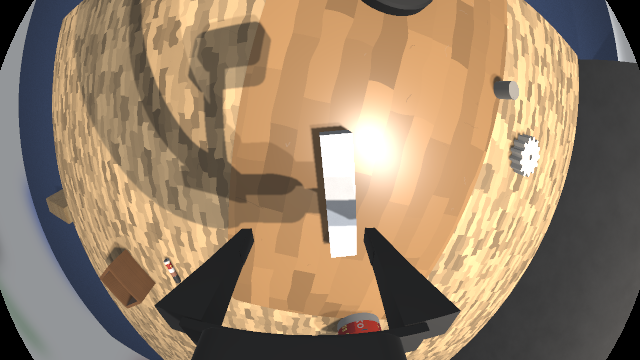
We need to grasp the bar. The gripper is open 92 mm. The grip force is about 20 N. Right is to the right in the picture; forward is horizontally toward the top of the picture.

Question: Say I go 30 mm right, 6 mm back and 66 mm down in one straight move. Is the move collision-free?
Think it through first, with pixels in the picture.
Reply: Path of the gripper's tip: (307, 235) to (337, 206)
Height above the table: 52 mm to -15 mm
After 57 mm, a finger hits the table at (376, 204).
Answer: No.
